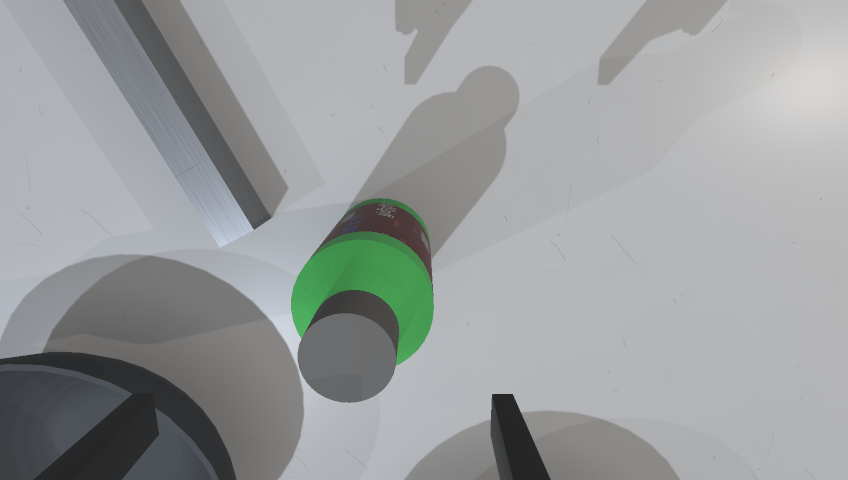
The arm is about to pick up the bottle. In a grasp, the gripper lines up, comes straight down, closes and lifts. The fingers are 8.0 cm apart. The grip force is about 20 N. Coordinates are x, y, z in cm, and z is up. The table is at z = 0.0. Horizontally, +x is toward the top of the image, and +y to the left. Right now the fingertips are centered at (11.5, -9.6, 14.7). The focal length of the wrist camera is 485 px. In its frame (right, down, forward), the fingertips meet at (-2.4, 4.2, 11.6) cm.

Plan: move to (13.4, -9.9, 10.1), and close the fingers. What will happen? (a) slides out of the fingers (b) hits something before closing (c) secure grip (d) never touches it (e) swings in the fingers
a

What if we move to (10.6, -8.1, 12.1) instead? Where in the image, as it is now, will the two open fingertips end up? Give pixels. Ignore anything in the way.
(156, 390) and (427, 390)

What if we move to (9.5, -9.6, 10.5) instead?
(230, 392) and (471, 392)

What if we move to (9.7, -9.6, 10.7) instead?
(227, 391) and (472, 391)

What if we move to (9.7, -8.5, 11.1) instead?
(186, 397) and (437, 397)
